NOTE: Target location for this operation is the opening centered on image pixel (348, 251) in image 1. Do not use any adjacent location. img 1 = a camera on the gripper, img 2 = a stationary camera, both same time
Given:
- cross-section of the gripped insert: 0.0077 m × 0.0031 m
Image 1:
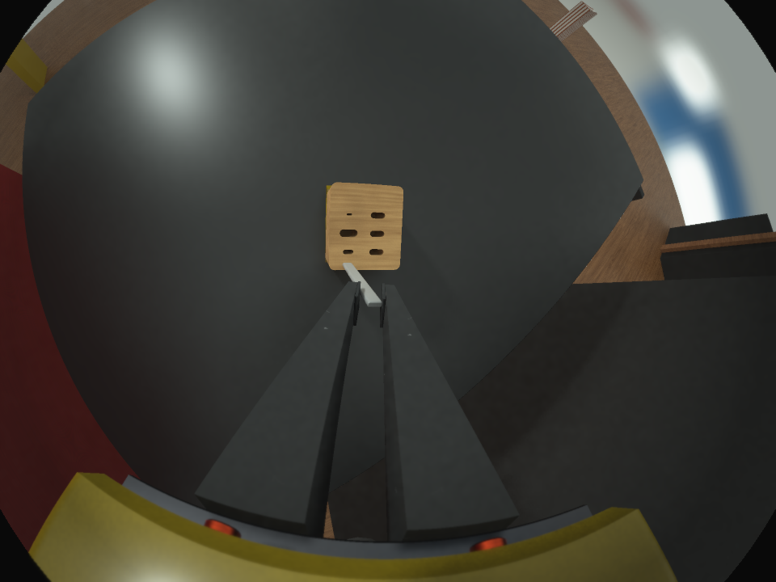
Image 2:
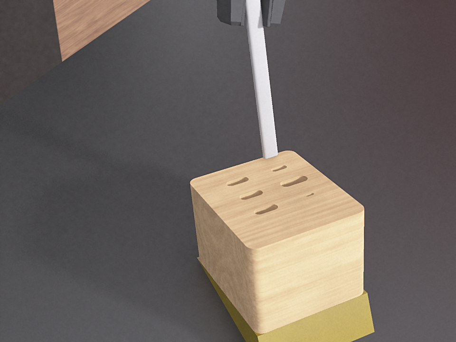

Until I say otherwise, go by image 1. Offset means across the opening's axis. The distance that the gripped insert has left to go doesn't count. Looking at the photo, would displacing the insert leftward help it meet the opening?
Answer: No
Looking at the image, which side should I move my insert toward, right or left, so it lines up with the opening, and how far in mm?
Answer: Right, 1.1 mm
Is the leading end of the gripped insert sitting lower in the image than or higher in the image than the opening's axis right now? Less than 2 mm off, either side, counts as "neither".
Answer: lower
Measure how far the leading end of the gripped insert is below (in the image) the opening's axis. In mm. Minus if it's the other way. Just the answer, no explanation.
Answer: 9.4
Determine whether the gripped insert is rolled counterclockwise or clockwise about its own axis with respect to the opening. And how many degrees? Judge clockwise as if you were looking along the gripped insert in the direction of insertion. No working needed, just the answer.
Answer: clockwise, 2°
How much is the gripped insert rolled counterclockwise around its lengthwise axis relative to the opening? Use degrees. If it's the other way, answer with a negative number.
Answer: -2
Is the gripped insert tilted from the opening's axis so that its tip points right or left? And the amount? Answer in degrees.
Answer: left, 1°
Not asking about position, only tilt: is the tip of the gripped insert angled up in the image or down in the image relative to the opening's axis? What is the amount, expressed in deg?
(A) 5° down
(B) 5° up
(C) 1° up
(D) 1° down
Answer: B
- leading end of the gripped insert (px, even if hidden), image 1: [347, 264]
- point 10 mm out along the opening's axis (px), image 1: [350, 253]
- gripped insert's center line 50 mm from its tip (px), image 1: [360, 283]
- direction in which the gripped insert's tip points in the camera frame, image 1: [-0.29, -0.31, 0.90]
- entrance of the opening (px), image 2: [279, 168]
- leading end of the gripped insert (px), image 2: [270, 156]
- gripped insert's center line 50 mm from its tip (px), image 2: [258, 57]
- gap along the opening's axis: 1.8 mm
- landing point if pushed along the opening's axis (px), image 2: [270, 160]
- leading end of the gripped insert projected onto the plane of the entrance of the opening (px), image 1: [347, 264]
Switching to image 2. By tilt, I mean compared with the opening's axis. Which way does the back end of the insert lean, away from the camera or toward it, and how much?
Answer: Away from the camera, 3 degrees.
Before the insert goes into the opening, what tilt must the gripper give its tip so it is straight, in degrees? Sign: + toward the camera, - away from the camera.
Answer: -3°
